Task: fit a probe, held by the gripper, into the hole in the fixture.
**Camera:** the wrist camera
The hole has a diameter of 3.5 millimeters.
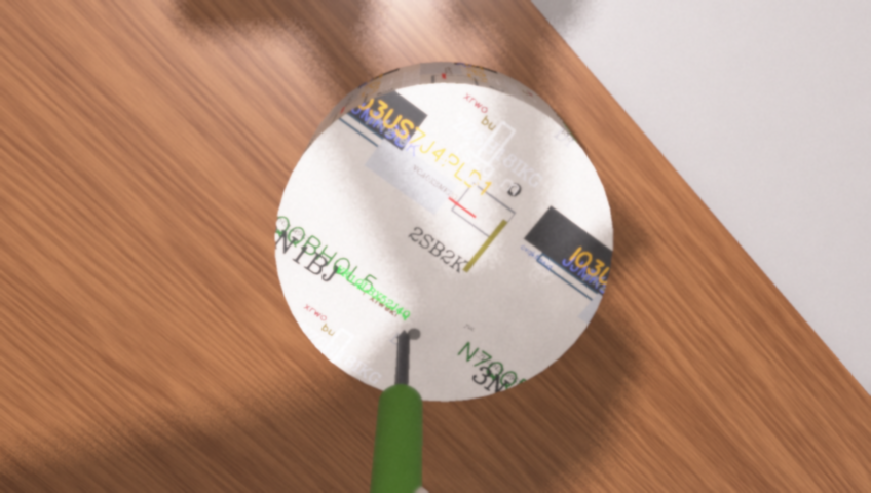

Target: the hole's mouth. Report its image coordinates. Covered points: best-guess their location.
[414, 334]
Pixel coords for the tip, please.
[404, 330]
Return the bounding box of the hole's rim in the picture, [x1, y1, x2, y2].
[407, 327, 420, 340]
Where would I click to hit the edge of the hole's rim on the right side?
[420, 334]
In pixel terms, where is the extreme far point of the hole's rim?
[413, 340]
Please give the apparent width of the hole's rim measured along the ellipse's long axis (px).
13 px
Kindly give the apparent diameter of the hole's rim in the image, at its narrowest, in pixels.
12 px
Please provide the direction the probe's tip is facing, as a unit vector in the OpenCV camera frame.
[-0.01, -0.34, 0.94]
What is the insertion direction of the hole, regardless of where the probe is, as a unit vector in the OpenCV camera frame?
[-0.01, -0.34, 0.94]
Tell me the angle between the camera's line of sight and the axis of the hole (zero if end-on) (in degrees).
25°
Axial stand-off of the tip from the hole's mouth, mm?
2.8 mm
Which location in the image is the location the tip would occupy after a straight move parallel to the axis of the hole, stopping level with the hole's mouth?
[404, 325]
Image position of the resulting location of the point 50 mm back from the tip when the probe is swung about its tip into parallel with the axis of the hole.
[398, 437]
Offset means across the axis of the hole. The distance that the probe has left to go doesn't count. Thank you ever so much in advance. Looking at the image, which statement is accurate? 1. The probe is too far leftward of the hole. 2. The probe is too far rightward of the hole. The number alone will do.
1
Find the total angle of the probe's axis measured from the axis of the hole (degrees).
0°
